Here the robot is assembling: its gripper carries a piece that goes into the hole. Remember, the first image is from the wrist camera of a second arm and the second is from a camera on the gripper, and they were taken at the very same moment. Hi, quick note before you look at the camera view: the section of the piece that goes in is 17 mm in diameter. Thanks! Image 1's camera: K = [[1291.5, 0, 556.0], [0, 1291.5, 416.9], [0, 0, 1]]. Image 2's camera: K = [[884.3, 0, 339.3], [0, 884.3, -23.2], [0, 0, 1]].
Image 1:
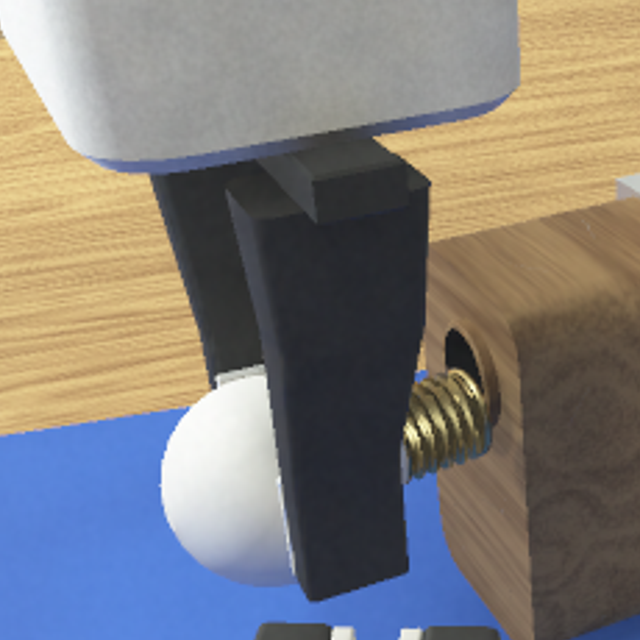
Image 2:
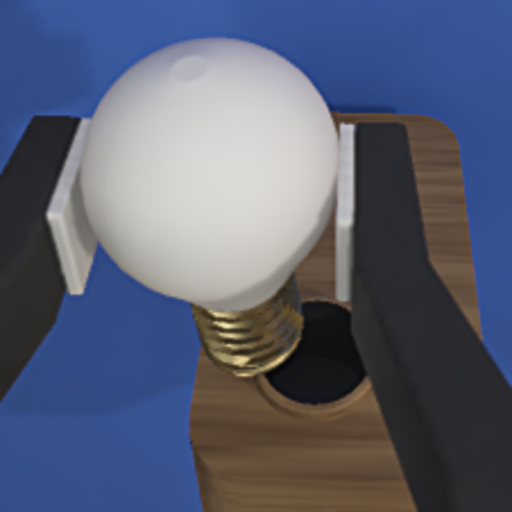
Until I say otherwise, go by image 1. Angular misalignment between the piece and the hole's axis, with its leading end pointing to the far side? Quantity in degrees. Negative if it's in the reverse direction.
4
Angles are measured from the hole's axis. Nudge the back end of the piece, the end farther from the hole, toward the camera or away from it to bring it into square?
Away from it
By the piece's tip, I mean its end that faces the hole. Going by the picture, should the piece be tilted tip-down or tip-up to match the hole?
tip-down
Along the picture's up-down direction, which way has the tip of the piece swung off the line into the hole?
Upward
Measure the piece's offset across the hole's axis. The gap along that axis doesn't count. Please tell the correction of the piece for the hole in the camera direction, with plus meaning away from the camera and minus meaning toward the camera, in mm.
+8.2 mm
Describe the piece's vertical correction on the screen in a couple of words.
Move it up
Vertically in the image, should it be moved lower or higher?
Higher
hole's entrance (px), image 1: x=464, y=377
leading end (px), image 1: x=471, y=411
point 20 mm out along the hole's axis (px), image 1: x=362, y=404
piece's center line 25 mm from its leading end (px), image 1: x=343, y=455
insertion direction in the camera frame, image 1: [0.89, -0.26, 0.38]
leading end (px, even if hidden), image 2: x=252, y=330
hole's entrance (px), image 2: x=315, y=350
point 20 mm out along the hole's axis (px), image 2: x=314, y=272
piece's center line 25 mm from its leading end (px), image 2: x=228, y=227
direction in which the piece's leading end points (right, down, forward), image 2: [0.09, 0.82, 0.56]
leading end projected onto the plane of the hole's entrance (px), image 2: x=253, y=341
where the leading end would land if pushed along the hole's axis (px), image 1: x=487, y=406
